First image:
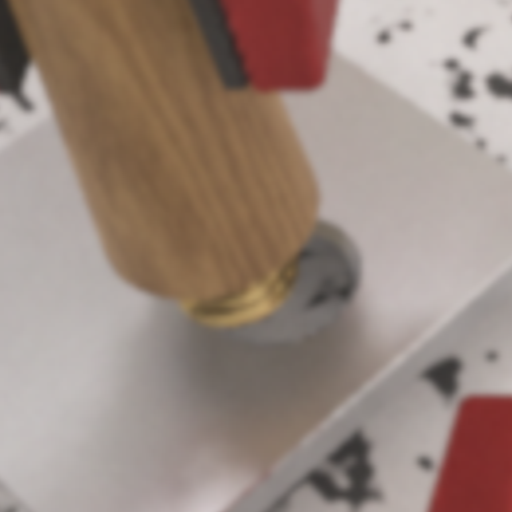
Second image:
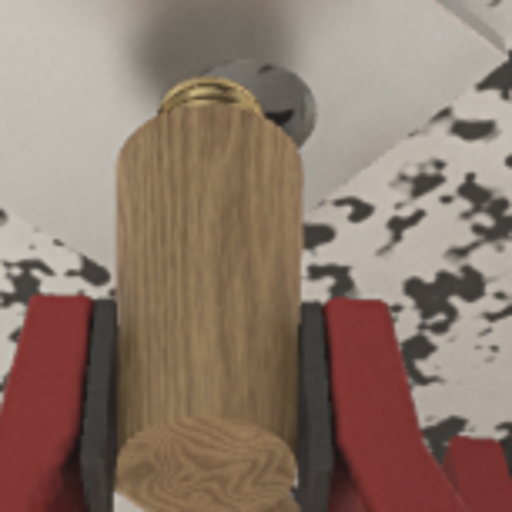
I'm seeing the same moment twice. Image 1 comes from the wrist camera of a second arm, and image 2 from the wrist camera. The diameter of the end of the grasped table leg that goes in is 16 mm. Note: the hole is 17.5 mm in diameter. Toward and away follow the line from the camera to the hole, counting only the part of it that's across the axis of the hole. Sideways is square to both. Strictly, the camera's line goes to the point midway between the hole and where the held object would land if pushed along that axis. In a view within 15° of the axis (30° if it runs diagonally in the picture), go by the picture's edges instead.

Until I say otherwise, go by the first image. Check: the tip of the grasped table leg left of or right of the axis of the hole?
Left
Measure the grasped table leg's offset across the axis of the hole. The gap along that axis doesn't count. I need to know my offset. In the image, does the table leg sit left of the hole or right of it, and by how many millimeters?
Left of it, 4.9 mm
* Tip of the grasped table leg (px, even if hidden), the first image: (238, 279)
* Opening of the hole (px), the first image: (281, 278)
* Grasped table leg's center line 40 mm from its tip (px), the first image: (147, 53)
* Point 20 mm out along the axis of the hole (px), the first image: (242, 174)
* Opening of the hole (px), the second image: (246, 115)
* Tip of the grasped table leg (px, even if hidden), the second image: (209, 116)
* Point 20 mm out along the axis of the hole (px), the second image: (249, 210)
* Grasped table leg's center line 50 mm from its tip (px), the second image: (207, 393)
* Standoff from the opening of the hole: 0.2 mm
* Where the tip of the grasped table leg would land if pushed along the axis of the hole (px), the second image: (209, 115)
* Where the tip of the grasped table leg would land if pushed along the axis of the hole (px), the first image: (238, 280)
